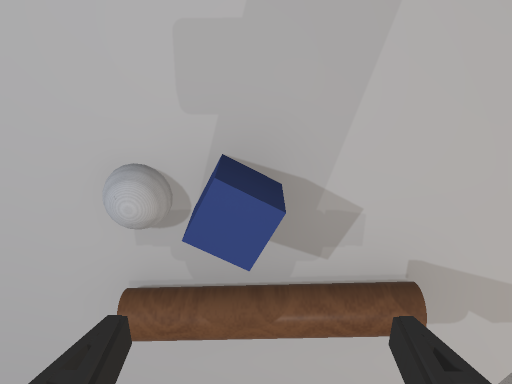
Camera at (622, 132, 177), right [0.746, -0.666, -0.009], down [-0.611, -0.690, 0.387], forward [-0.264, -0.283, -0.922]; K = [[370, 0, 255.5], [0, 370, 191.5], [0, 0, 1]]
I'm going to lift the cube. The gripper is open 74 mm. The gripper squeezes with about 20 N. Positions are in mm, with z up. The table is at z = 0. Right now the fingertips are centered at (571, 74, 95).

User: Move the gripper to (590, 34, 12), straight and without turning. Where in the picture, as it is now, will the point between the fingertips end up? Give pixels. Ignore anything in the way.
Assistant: (339, 238)

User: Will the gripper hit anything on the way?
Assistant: Yes

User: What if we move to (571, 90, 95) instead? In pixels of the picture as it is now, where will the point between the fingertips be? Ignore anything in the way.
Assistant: (222, 296)

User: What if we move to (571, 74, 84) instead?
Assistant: (259, 303)

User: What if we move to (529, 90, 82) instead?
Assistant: (134, 337)

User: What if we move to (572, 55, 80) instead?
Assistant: (300, 327)

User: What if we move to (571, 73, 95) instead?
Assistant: (262, 332)

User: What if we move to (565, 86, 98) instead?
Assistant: (216, 322)

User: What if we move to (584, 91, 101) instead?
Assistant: (254, 280)
